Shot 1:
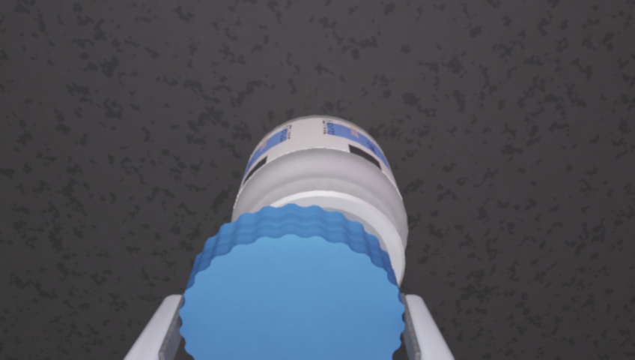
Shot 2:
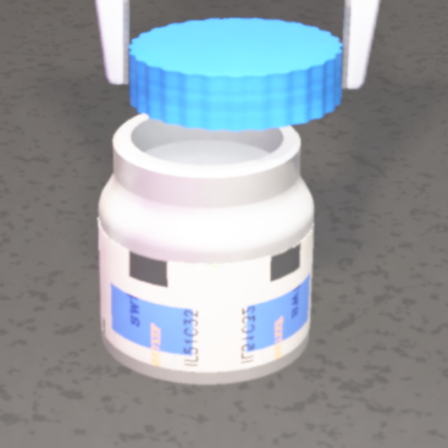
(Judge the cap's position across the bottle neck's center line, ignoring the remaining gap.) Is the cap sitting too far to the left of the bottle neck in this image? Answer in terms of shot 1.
Yes
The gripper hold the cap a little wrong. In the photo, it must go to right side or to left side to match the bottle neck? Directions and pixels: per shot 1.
Right side
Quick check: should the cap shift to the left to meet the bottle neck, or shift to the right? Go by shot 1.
It should shift to the right.
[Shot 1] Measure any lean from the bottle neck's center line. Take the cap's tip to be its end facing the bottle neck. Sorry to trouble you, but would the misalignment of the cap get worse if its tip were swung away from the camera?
No
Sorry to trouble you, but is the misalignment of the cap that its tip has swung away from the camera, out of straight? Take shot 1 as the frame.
No
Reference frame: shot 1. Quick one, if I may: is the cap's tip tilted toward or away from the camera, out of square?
Toward
